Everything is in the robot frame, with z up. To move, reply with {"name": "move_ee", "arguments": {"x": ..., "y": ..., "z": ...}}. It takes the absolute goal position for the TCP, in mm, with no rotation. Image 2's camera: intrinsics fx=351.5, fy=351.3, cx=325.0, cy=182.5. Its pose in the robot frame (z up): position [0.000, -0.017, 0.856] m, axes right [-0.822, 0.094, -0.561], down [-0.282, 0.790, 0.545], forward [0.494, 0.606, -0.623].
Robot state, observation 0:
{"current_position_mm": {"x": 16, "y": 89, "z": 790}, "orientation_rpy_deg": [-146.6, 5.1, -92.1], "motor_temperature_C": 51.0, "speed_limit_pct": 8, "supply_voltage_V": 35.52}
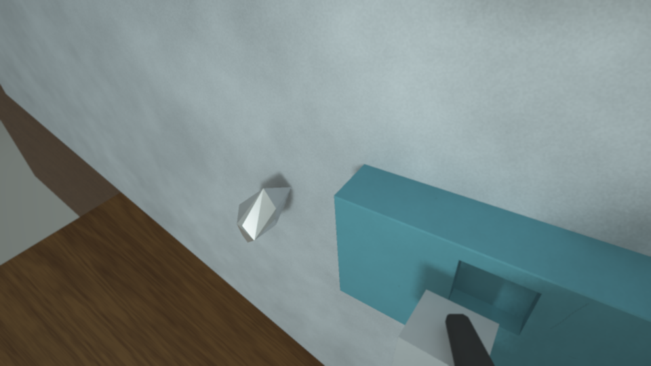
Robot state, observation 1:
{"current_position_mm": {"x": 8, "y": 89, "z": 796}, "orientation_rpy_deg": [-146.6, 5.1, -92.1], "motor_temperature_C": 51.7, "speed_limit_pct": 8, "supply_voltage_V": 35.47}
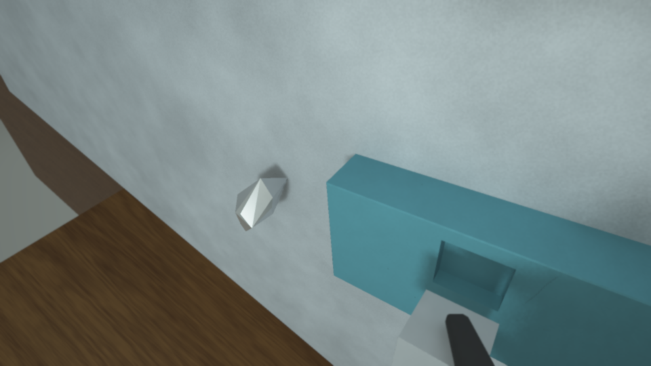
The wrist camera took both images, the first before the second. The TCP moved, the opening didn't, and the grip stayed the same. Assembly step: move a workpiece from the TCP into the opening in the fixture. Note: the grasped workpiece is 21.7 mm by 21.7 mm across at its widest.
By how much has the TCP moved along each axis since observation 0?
{"x": -8, "y": 0, "z": 6}
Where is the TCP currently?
{"x": 8, "y": 89, "z": 796}
